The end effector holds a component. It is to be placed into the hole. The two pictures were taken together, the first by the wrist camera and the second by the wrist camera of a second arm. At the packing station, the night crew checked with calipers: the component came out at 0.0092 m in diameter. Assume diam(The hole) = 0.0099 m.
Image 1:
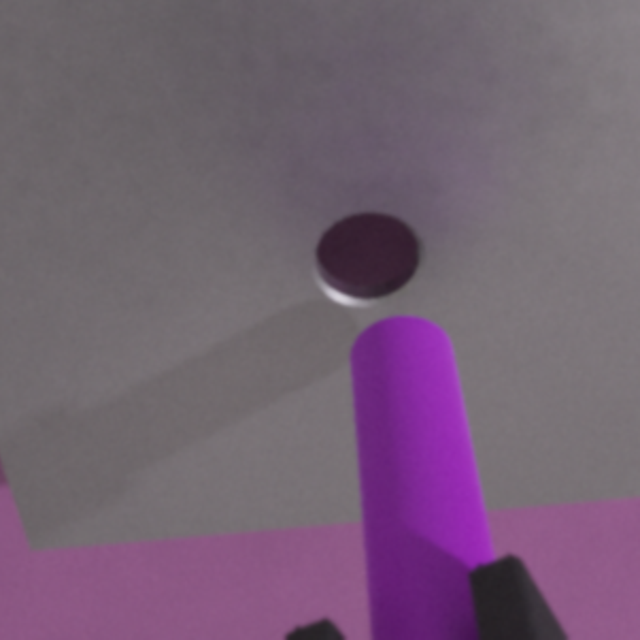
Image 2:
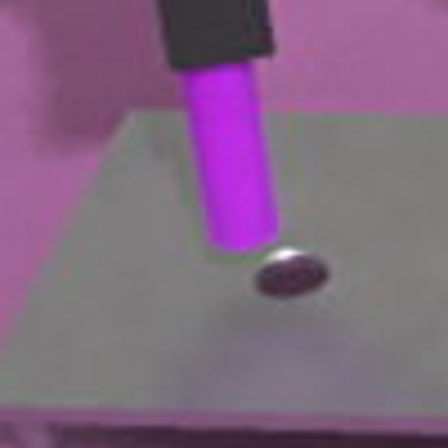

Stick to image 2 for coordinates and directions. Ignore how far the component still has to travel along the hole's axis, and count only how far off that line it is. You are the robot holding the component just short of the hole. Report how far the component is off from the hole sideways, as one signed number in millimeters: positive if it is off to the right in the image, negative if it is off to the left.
-5 mm

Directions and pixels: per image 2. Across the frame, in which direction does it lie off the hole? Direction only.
left

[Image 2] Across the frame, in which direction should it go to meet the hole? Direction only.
right
